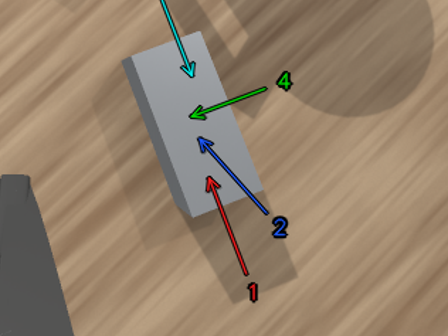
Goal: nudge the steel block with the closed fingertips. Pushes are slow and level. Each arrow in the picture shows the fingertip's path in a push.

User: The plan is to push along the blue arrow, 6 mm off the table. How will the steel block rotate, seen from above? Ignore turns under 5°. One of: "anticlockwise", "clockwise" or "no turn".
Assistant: no turn
